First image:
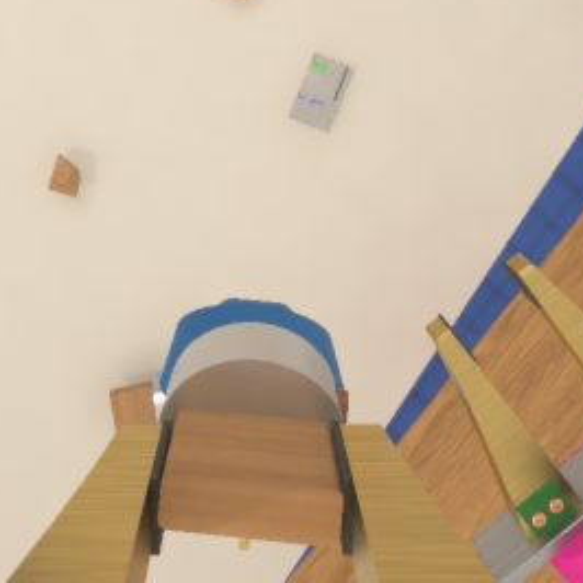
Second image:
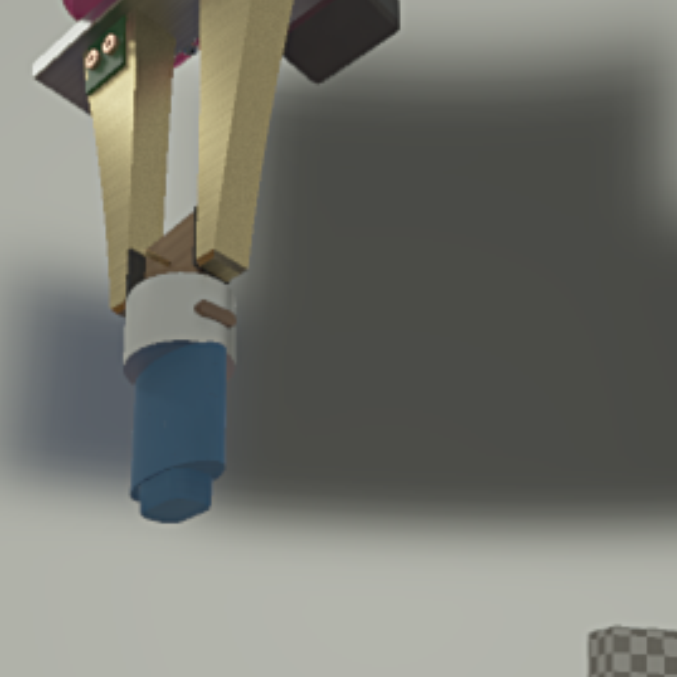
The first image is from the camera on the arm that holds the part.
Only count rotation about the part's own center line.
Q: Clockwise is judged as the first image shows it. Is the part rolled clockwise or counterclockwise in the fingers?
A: Clockwise

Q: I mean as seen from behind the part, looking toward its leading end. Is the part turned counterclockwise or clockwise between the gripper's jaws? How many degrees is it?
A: Clockwise, 5.6 degrees

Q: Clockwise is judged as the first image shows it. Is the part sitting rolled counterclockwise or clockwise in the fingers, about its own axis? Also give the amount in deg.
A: Clockwise, 5.6 degrees

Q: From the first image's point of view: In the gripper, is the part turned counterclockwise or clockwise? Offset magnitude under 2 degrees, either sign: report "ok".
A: Clockwise
